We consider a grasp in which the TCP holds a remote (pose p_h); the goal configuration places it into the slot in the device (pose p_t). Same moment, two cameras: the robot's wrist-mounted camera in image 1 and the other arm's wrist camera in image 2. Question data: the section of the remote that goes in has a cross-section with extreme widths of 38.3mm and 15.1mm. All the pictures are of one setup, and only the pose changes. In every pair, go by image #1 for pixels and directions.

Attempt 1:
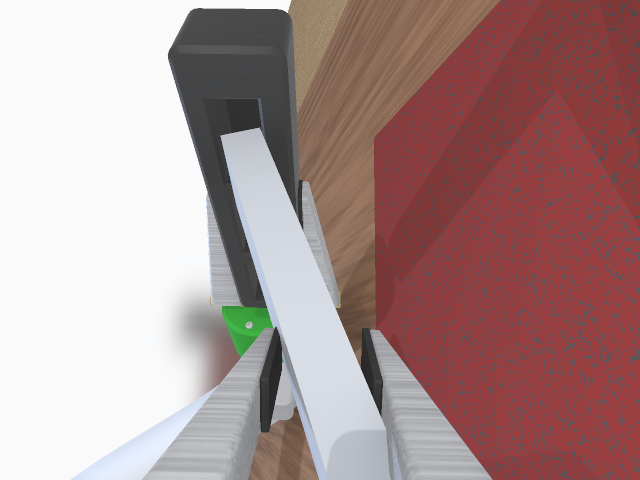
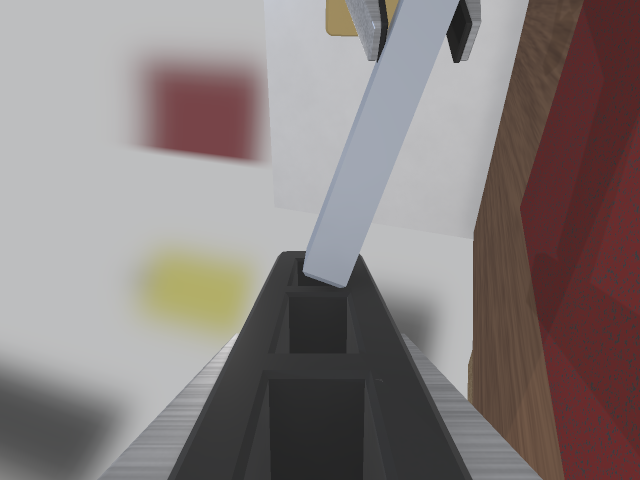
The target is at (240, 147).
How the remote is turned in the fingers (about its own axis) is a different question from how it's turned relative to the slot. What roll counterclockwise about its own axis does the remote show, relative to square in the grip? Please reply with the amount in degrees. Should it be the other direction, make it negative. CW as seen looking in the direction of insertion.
0
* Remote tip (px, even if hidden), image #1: (246, 167)
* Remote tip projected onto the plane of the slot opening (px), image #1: (247, 163)
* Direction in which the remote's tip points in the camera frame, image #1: [-0.33, -0.74, 0.58]
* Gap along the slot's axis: 2.6 mm

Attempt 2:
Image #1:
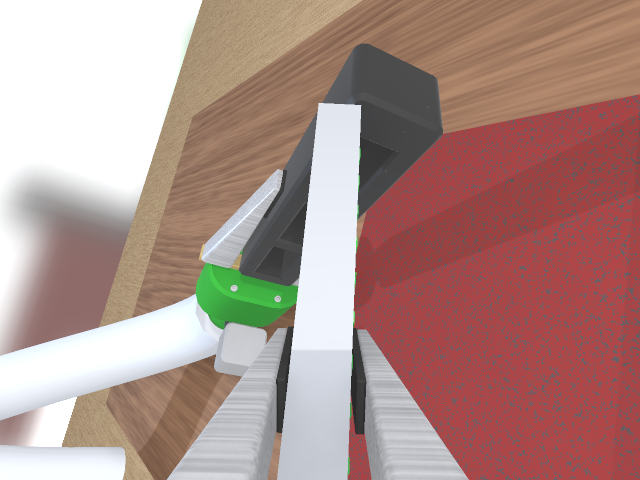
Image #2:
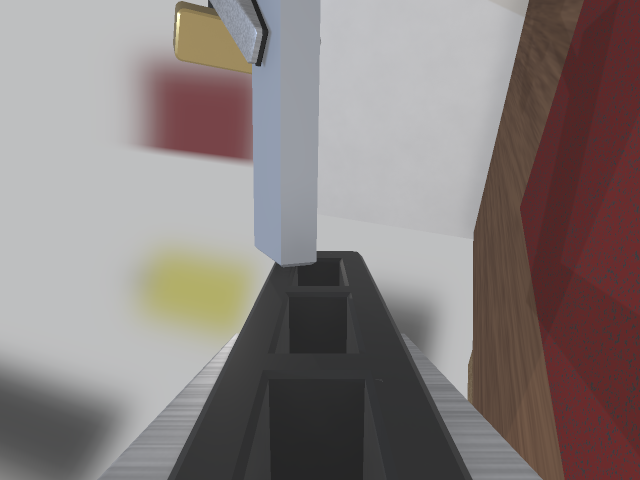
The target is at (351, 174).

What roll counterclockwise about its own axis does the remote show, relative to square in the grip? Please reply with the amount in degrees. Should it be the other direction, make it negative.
0

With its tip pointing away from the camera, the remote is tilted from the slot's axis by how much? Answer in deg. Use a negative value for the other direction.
-2
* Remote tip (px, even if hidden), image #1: (338, 139)
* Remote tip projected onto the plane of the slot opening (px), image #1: (338, 136)
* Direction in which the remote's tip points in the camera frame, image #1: [0.08, -0.87, 0.49]
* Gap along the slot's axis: 1.6 mm

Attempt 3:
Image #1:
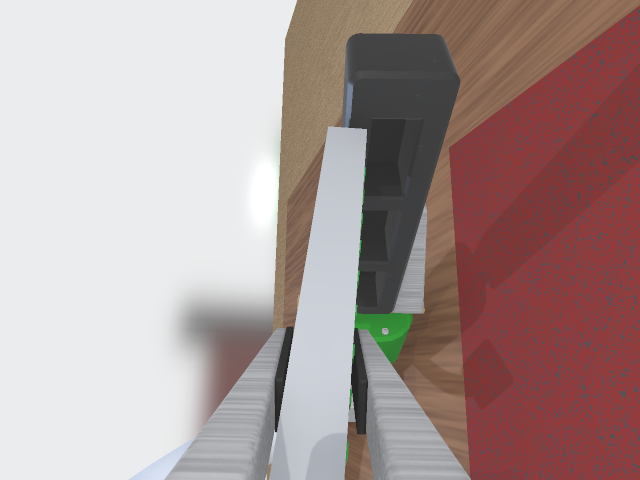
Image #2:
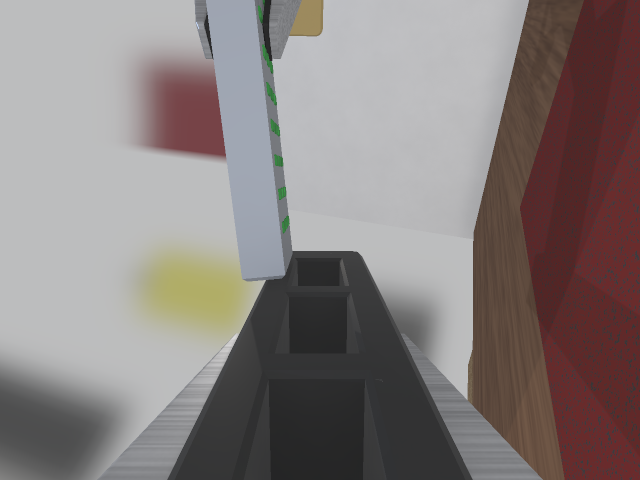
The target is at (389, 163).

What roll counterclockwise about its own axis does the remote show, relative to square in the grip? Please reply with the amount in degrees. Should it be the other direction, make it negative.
0

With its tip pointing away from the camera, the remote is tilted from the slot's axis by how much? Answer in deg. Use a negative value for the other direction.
1
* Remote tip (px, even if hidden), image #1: (345, 163)
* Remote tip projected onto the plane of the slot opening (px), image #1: (345, 162)
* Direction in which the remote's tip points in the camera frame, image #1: [0.11, -0.77, 0.63]
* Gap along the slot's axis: 0.8 mm
